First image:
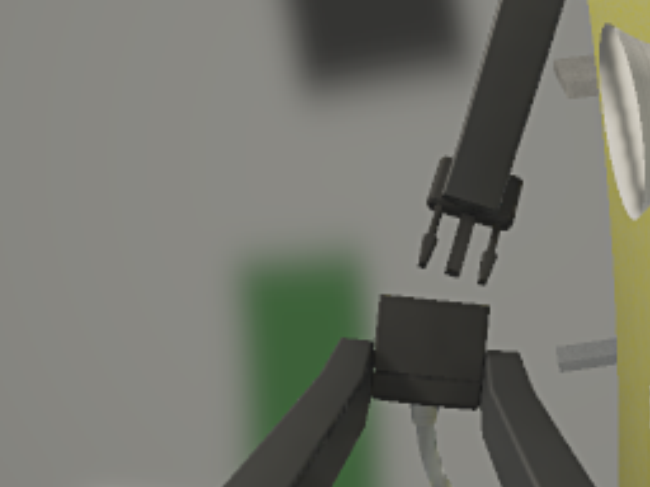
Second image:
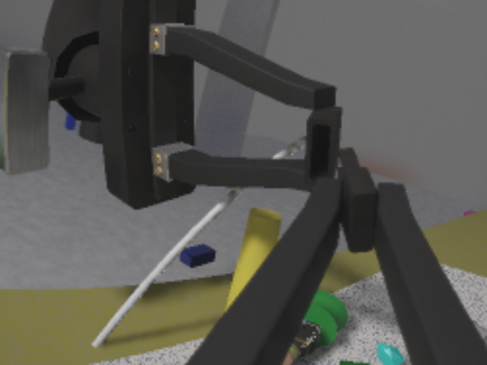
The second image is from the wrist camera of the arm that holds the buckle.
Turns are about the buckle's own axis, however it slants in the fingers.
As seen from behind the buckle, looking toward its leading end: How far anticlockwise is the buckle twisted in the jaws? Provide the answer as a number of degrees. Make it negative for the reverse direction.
1
